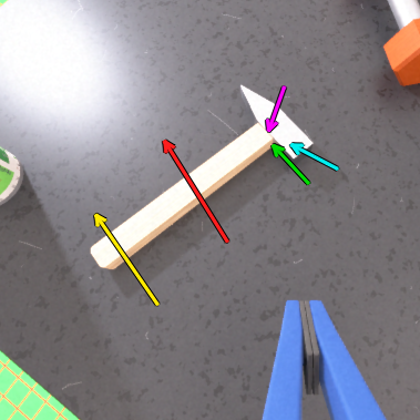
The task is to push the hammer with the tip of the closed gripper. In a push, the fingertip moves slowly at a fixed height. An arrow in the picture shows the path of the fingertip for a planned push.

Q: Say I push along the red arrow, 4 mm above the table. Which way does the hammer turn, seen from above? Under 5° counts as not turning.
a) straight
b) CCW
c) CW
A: c
